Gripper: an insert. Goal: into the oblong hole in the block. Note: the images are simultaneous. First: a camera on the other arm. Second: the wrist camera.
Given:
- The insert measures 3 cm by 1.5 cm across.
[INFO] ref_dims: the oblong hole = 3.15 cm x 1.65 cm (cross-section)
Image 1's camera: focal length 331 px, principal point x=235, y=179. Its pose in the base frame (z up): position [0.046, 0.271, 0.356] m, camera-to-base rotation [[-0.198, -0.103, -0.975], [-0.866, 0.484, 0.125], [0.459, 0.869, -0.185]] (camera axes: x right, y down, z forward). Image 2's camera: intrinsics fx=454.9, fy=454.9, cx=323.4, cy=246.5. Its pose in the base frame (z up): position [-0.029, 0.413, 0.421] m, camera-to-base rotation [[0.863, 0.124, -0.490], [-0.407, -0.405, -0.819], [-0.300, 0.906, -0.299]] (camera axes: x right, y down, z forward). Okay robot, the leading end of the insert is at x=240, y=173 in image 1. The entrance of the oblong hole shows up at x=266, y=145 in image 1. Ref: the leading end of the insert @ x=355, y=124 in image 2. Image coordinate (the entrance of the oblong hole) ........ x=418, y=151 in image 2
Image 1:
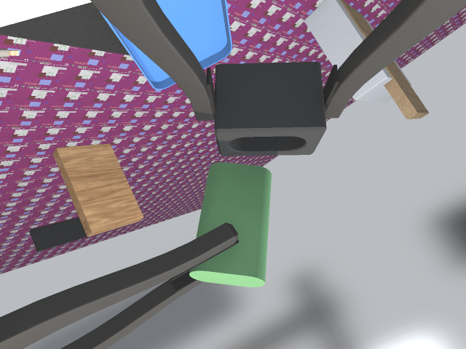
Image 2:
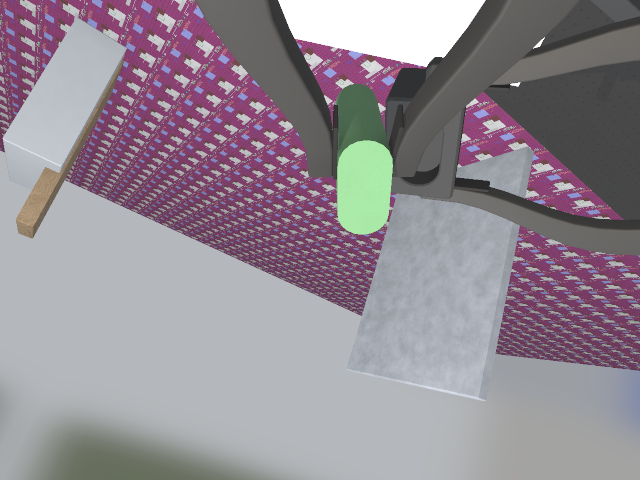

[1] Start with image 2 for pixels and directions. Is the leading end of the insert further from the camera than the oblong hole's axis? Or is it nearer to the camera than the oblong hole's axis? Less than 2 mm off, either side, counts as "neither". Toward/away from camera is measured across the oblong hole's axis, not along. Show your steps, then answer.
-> Image 2: leading end at x=355, y=124, oblong hole at x=418, y=151
Image 1: leading end at x=240, y=173, oblong hole at x=266, y=145
Let g be the gap along the axis, d the offset away from image 2's camera, and s the offset to the right in image 2
s ≈ -25.9 mm
In image 2 it looks -3.6 mm out along the axis: 0.51 g + 0.85 d + 0.12 s = -3.6
In image 1 it looks 12.7 mm out along the axis: 0.93 g + 0.14 d - 0.34 s = 12.7
Solving: g = 4.7 mm, d = -3.4 mm
So: nearer
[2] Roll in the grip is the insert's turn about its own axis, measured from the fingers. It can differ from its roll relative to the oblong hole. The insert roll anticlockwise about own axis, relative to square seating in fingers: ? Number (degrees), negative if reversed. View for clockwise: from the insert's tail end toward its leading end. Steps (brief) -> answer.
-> Across its leading end, its midline runs from x=335, y=124 to x=375, y=124
Square in the fingers, that would run from x=335, y=124 to x=375, y=124
So it's rolled about 0°
So: 0
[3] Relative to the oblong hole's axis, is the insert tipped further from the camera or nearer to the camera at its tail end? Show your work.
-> Leading end at x=355, y=124
50 mm back along its center line: x=363, y=189
If it were straight, that would be at x=314, y=203
The difference has a component of 26.1 px nearer to the camera
At about 2.69 px/mm, that's 26.1 / 2.69 = 9.7 mm
Its tail end leans asin(9.7 / 50) = 11° that way, so its leading end points further from the camera
So: nearer
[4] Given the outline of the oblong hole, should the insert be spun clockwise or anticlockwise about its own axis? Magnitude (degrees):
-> 3° anticlockwise
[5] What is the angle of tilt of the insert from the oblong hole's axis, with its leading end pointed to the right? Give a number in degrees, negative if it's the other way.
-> -14
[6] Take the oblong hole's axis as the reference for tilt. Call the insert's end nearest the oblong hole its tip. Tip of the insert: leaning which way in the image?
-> Left
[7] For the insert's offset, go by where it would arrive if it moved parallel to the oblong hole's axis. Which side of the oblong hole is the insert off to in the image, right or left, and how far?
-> Left, 25.9 mm
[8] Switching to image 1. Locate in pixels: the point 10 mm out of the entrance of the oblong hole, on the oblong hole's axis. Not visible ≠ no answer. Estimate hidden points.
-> x=267, y=168
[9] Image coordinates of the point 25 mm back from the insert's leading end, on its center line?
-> x=234, y=220
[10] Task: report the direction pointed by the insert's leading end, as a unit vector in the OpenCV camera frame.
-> [0.11, -0.83, 0.54]
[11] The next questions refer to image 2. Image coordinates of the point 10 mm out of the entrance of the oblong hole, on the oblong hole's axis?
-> x=414, y=164
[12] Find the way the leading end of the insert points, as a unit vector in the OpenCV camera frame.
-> [0.01, -0.58, 0.81]
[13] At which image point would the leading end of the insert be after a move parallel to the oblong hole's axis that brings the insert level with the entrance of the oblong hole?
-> x=358, y=119
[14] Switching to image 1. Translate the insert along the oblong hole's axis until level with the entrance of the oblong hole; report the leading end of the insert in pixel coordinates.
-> x=240, y=163
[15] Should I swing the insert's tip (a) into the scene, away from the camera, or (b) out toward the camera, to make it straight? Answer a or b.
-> b
